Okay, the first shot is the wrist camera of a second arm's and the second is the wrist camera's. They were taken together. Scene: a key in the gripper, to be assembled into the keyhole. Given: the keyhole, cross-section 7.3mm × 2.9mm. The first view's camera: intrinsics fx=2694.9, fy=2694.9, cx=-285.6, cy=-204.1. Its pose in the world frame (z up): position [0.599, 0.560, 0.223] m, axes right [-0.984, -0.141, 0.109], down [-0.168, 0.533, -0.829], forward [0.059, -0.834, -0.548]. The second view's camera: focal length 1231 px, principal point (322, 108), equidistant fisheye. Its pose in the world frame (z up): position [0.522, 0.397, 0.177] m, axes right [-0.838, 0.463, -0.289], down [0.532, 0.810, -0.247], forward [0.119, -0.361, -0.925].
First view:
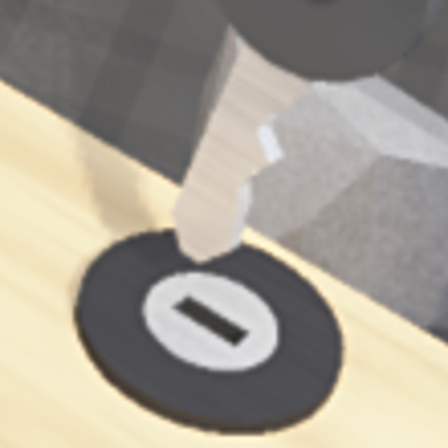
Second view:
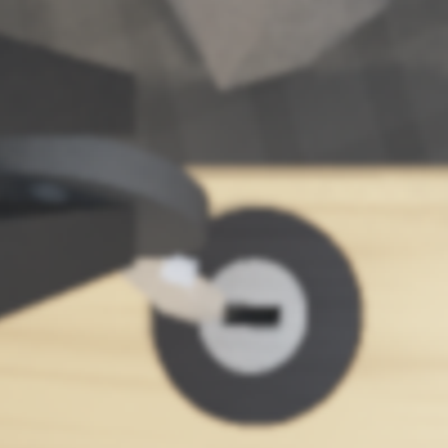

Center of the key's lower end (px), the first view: (196, 252)
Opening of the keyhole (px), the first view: (211, 320)
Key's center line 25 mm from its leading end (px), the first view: (290, 39)
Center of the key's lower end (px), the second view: (203, 309)
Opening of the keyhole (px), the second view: (251, 315)
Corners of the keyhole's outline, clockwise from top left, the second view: (223, 302), (282, 304), (280, 329), (221, 327)
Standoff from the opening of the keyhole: 6.8 mm
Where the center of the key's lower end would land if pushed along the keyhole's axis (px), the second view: (225, 315)
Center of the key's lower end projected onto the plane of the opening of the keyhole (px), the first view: (182, 304)

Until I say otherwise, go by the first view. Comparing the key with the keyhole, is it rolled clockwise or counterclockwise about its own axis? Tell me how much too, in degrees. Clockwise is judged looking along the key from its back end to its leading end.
Clockwise, 0.9°

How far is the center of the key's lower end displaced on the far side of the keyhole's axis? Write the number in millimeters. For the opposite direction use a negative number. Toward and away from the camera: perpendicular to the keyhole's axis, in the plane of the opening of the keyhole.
+1.1

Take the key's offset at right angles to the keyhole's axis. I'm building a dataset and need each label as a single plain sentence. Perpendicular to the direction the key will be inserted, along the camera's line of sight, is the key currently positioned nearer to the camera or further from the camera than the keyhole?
It is positioned further from the camera.

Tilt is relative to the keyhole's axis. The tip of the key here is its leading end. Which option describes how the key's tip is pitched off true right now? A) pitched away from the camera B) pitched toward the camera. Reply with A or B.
B

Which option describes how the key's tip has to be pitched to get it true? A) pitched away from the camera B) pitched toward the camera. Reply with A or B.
A

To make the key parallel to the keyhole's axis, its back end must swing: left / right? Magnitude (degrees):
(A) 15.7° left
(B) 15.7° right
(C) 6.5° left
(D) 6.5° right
C

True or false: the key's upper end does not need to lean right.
true
